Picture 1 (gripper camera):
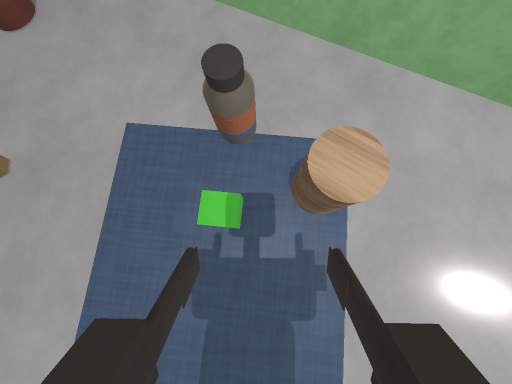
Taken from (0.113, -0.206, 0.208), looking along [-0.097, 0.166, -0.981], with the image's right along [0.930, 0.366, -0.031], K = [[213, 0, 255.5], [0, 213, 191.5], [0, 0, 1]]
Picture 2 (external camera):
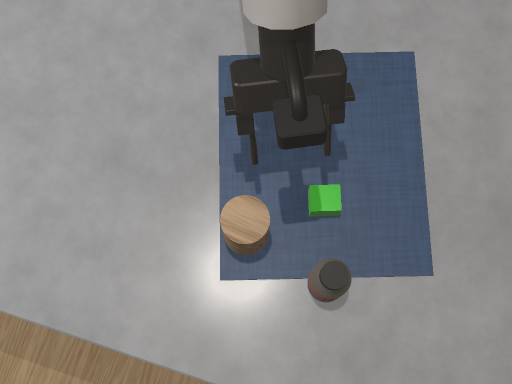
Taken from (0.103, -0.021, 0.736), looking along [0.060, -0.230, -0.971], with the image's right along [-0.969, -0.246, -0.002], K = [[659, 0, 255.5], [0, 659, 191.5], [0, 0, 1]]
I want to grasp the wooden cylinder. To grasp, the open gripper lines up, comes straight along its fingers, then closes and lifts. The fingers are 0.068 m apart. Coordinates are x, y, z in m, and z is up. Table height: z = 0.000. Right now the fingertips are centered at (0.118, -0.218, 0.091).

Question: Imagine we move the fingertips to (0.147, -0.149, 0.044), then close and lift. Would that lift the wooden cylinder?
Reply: Yes.

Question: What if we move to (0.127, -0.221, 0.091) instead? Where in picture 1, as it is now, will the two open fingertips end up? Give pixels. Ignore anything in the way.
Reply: (210, 270) and (341, 271)
